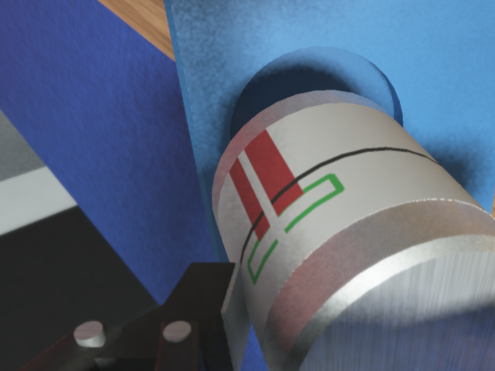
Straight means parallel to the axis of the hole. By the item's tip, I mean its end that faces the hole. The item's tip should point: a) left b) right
b
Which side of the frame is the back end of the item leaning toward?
Right
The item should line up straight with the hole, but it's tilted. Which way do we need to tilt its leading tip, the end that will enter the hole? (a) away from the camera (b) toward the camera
a
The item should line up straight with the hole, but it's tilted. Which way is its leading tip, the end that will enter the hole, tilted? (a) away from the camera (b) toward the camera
b
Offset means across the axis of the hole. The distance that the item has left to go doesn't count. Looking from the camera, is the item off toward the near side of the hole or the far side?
Near side
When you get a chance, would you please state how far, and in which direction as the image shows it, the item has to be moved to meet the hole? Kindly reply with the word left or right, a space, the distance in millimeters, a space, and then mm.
right 7.4 mm
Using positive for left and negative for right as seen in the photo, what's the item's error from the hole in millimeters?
+7.4 mm
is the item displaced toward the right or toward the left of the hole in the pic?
toward the left
